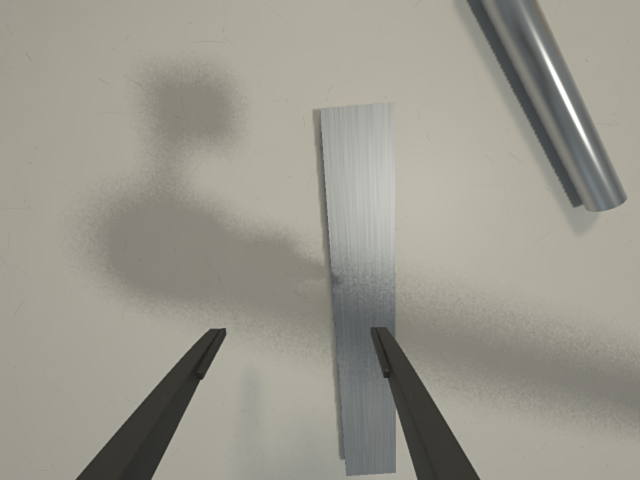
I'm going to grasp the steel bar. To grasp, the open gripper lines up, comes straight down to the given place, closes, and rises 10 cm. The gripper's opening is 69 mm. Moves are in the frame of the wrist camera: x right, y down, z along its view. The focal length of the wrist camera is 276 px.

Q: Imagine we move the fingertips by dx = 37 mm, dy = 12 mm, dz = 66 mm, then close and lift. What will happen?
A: It's held firmly, and lifts cleanly.

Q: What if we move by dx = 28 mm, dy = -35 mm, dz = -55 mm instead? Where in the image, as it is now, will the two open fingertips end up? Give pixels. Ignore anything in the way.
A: (258, 272) and (504, 270)
